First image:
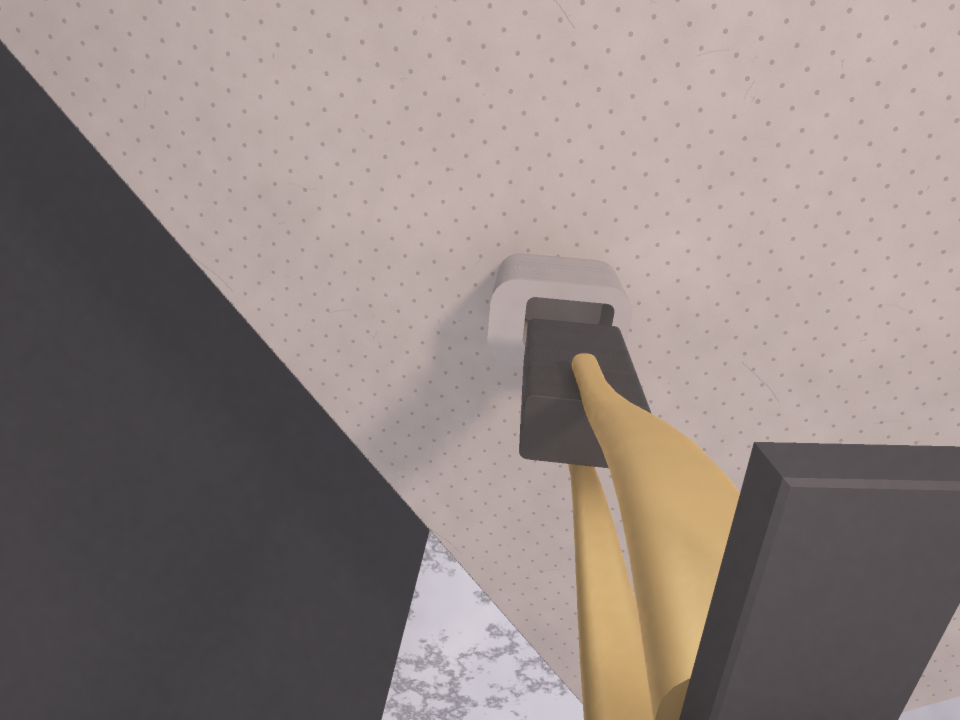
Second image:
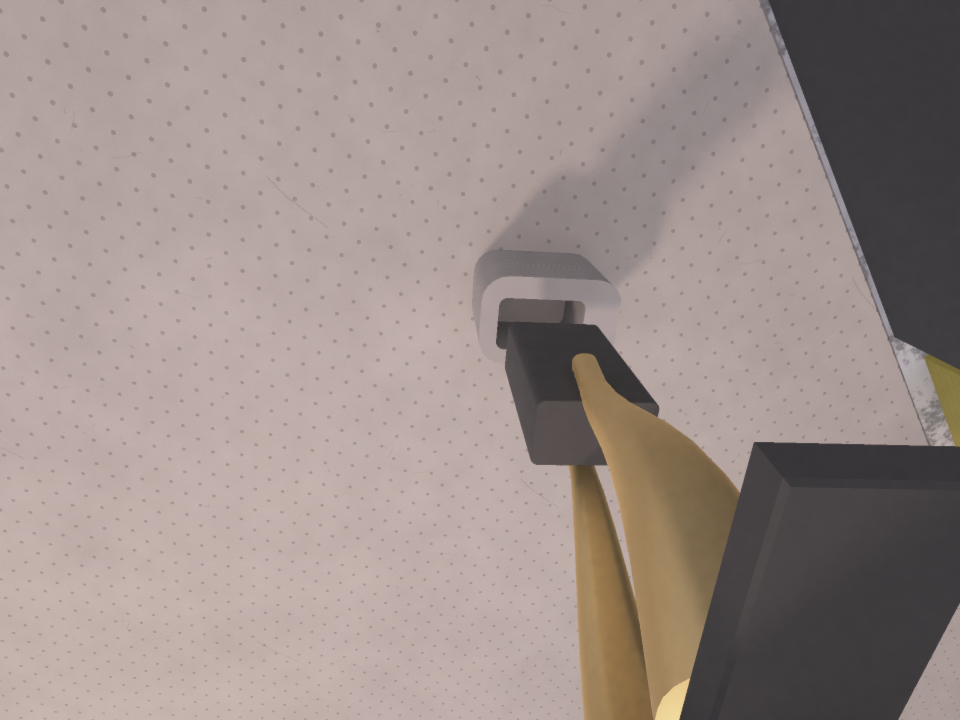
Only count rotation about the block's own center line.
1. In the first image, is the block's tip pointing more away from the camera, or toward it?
away
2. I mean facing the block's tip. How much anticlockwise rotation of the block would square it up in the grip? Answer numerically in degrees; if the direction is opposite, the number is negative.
-3
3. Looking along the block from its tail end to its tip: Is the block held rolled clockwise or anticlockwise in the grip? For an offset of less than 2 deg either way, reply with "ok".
clockwise
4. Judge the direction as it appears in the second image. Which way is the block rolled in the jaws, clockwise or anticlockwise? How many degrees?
clockwise, 3 deg
